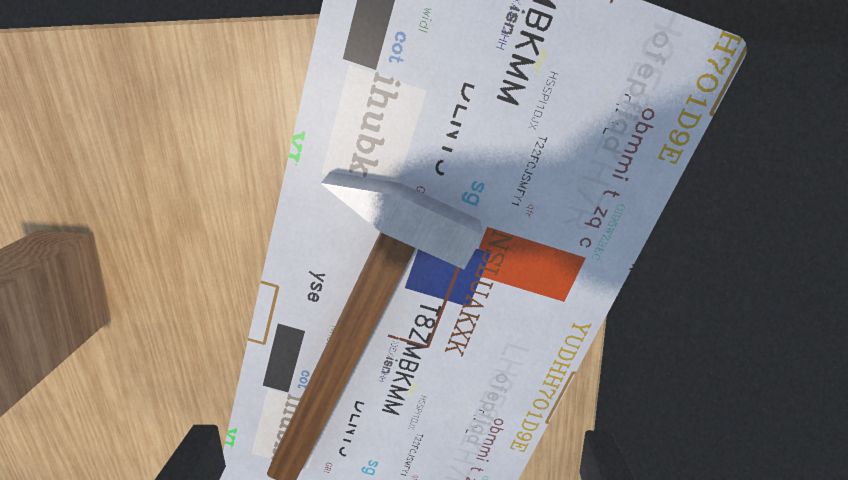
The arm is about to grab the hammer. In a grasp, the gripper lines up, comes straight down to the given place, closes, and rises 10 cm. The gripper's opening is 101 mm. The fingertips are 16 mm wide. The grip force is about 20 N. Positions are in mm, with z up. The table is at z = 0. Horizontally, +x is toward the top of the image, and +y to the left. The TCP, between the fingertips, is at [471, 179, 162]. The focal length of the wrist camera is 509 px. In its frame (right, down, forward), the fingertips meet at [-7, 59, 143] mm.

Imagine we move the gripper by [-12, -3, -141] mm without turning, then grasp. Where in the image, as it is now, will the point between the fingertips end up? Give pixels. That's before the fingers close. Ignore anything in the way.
[423, 268]

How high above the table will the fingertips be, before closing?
20 mm

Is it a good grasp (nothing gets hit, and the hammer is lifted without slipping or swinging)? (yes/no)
no
